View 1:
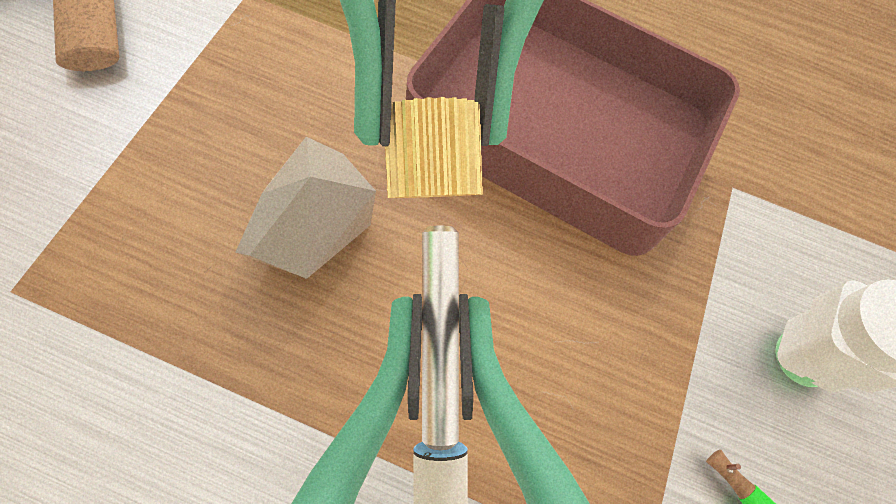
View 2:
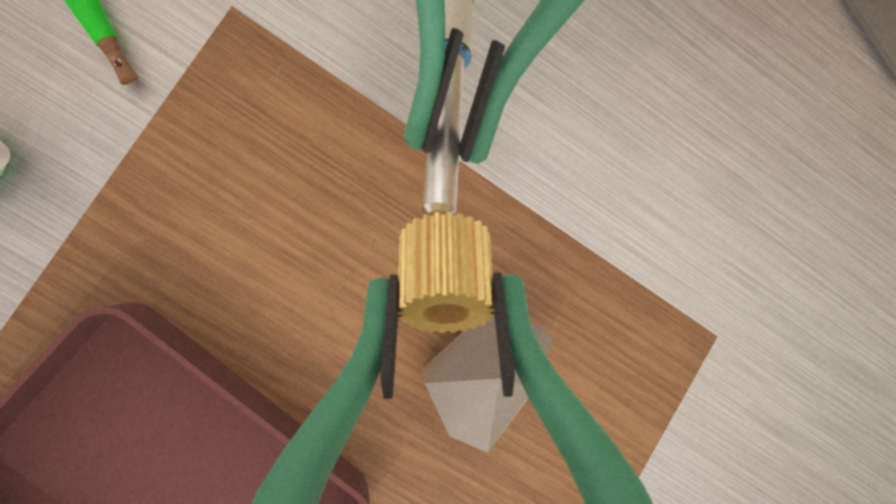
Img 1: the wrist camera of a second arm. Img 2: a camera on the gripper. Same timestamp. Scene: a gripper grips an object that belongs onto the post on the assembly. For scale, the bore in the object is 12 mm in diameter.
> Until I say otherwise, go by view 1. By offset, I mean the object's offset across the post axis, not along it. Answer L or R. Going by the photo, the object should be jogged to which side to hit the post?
R

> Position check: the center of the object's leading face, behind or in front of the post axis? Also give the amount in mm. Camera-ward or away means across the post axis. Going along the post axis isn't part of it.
2.4 mm in front

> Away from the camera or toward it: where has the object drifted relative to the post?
Toward it

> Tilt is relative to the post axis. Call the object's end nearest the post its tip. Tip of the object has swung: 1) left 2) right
2

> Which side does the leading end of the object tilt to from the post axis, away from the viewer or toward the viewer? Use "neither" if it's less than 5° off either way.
away

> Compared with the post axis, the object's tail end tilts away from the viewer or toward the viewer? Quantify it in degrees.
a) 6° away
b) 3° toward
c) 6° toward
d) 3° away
c
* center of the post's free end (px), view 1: x=440, y=226
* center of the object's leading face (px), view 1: x=434, y=196
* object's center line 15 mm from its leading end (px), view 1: x=432, y=136
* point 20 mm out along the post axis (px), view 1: x=440, y=149
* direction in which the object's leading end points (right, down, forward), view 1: [0.04, 0.99, 0.09]
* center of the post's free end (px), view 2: x=438, y=215
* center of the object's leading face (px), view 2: x=444, y=237
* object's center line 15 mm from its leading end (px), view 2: x=445, y=287
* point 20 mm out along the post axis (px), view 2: x=434, y=282
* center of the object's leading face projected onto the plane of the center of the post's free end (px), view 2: x=446, y=212
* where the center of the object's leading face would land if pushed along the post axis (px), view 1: x=434, y=225

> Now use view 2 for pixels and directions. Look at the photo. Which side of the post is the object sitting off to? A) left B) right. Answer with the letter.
B

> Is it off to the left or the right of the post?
right
